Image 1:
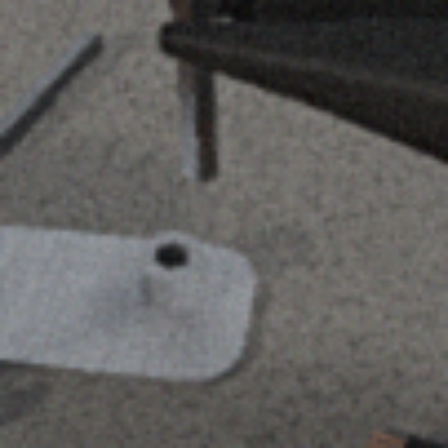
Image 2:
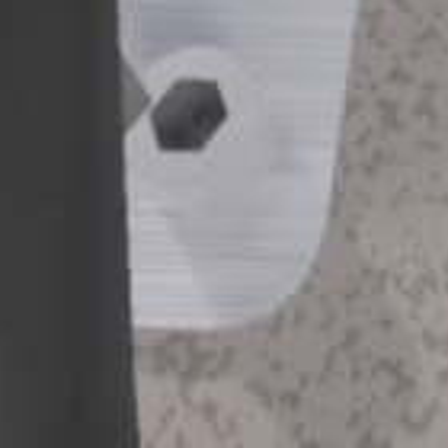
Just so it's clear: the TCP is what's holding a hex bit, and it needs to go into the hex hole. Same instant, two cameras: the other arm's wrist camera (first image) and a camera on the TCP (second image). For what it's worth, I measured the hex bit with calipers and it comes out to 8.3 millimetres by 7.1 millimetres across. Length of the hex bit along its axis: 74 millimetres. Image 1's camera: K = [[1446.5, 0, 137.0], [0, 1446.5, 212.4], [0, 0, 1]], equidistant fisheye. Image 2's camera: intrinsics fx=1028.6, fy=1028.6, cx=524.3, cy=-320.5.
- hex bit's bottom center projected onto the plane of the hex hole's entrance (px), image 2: [182, 190]
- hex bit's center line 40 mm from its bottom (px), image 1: [194, 16]
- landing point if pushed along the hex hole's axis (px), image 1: [206, 254]
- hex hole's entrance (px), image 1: [171, 255]
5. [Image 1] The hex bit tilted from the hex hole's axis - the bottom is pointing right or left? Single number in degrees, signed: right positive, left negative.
0
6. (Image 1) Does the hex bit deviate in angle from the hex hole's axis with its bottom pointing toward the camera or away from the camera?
toward
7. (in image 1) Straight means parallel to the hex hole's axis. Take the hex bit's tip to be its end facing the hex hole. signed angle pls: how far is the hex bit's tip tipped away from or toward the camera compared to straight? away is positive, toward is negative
-2°
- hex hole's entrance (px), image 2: [188, 114]
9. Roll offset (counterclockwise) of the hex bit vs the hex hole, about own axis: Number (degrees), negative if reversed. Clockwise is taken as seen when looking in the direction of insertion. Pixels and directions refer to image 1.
0
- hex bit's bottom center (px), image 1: [201, 171]
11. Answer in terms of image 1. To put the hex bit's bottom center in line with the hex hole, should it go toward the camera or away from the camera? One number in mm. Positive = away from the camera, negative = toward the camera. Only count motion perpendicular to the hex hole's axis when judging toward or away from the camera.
0.4
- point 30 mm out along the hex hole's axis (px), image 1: [164, 157]
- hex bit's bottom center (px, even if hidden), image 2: [105, 101]
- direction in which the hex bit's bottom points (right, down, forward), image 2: [-0.03, 0.66, 0.75]
